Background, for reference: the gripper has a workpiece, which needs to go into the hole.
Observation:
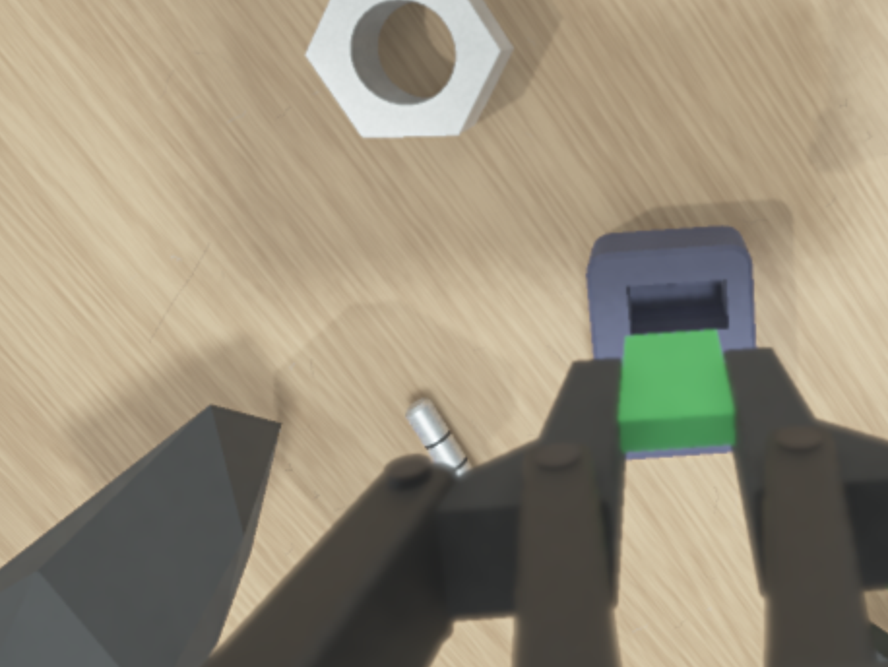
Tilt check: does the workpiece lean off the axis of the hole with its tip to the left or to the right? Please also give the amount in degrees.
0 deg
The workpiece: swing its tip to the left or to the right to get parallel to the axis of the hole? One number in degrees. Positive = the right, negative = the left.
0
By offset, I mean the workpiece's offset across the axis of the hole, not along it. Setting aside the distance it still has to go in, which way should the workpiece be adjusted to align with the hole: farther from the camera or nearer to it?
Farther
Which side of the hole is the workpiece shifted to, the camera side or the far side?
The camera side, 8.3 mm.
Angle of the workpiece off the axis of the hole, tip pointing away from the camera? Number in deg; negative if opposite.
0
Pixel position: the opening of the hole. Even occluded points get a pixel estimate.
(678, 307)
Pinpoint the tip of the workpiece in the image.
(671, 346)
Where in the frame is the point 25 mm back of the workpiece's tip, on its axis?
(676, 419)
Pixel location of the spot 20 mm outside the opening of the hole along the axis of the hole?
(681, 343)
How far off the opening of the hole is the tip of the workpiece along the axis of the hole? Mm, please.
41.4 mm
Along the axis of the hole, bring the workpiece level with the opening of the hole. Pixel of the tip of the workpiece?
(666, 270)
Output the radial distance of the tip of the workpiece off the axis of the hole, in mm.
8.4 mm
